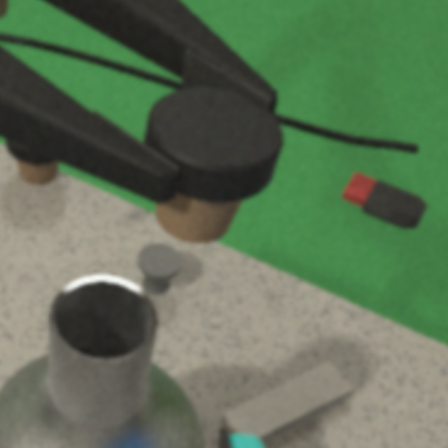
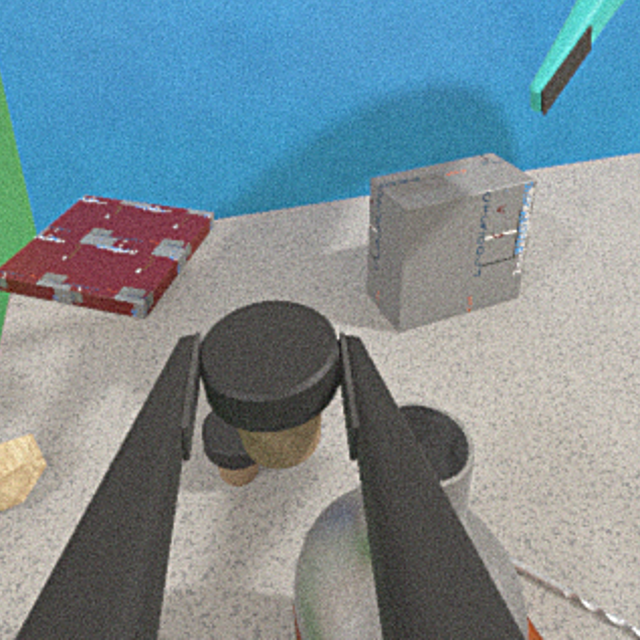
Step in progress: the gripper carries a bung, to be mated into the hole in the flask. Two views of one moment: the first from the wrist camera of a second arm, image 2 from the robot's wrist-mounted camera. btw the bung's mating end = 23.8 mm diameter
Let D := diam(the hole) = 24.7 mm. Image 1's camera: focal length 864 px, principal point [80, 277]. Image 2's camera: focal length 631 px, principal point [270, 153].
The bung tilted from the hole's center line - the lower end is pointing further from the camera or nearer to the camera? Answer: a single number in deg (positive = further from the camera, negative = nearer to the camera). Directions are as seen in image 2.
+1

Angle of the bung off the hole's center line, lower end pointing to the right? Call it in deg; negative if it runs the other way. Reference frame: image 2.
+5

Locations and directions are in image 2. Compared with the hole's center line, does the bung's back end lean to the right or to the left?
left

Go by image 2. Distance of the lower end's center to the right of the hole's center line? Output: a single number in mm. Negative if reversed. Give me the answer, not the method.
-36.0

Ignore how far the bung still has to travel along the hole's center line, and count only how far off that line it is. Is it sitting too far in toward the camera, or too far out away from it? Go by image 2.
Too far in toward the camera

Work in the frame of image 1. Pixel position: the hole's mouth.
[103, 318]

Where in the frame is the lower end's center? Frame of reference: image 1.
[192, 217]

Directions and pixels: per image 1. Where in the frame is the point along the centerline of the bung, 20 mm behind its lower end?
[207, 158]

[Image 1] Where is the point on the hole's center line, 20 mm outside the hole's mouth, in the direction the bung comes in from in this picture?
[108, 266]

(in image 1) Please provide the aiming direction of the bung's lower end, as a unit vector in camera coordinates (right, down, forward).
[-0.09, 0.69, 0.72]

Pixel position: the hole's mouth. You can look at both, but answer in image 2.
[420, 441]

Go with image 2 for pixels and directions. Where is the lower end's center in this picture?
[281, 434]

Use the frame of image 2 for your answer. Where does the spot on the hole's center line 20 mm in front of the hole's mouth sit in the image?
[426, 384]

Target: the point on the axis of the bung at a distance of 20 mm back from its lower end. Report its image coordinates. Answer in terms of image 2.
[272, 376]

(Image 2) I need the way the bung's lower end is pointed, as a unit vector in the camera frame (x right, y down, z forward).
[0.12, 0.90, 0.42]

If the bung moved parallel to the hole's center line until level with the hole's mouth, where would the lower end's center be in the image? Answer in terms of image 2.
[282, 455]

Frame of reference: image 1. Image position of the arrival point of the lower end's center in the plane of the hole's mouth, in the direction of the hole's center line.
[189, 237]
